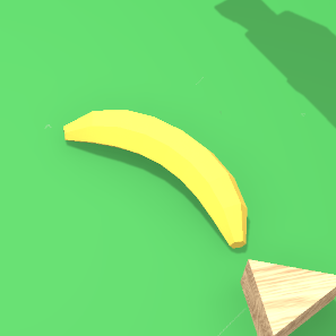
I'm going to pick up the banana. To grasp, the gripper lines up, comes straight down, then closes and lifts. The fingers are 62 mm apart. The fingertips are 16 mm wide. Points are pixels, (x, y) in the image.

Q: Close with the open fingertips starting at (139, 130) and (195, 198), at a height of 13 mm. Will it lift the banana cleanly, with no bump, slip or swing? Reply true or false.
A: false
